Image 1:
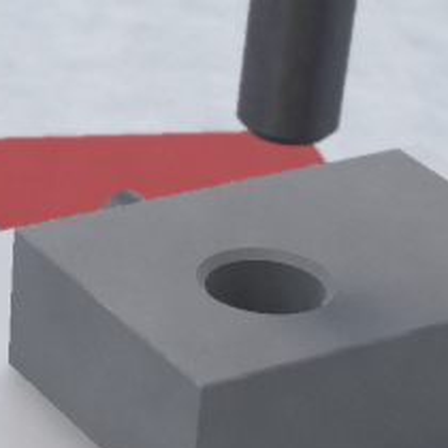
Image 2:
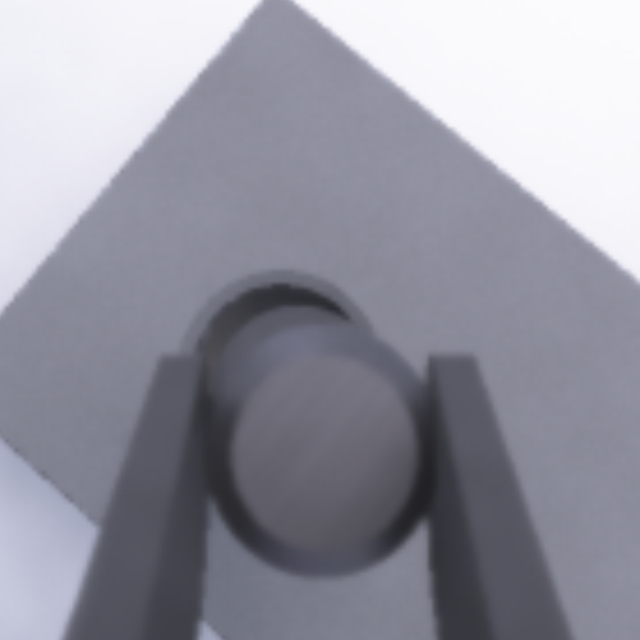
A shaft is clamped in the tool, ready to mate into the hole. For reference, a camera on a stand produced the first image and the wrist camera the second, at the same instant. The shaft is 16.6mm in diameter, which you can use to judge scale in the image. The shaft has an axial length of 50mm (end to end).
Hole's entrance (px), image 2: (280,379)

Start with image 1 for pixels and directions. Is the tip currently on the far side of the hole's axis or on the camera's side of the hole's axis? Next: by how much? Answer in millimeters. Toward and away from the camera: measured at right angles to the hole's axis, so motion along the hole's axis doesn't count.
Far side, 2.2 mm

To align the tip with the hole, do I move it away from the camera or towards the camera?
Towards
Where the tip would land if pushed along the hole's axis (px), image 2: (300,378)
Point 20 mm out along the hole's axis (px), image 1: (278,169)

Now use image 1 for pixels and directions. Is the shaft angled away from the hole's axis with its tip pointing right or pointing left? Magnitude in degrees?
Left, 1.0°

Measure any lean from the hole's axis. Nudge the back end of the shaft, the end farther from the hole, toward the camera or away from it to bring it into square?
Toward the camera

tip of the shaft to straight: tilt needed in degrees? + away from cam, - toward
+2.6°
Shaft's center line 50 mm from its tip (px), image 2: (324,452)
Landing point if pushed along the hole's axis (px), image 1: (269,274)
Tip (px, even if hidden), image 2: (297,395)
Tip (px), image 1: (286,130)
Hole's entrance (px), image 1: (266,280)

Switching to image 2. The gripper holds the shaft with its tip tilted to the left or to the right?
The tip is tilted to the left.

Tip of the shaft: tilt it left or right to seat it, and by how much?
Right by 2.8°
